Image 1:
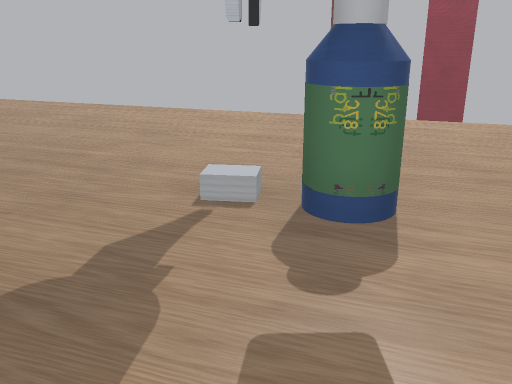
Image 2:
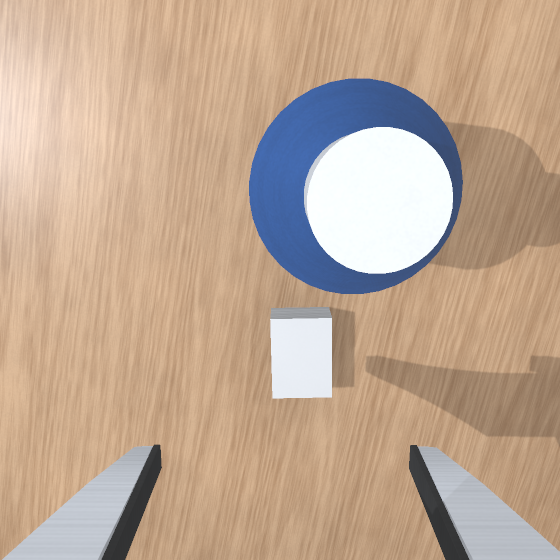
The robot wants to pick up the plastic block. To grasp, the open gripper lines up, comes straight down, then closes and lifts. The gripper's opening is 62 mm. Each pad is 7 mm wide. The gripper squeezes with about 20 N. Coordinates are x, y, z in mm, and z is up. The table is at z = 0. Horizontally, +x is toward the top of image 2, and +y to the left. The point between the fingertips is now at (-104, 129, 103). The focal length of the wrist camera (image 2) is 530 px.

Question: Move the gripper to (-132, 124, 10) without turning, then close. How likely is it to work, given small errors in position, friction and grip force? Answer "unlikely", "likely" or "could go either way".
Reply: could go either way

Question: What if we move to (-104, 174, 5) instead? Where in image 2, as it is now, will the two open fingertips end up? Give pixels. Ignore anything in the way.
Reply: (108, 331) and (253, 331)

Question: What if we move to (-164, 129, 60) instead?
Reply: (197, 539) and (372, 540)

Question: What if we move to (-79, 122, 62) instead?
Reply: (208, 313) and (405, 313)

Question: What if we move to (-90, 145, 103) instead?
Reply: (92, 403) and (345, 403)

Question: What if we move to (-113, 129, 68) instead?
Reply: (187, 421) and (382, 421)

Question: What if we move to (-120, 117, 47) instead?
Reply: (232, 411) and (404, 411)
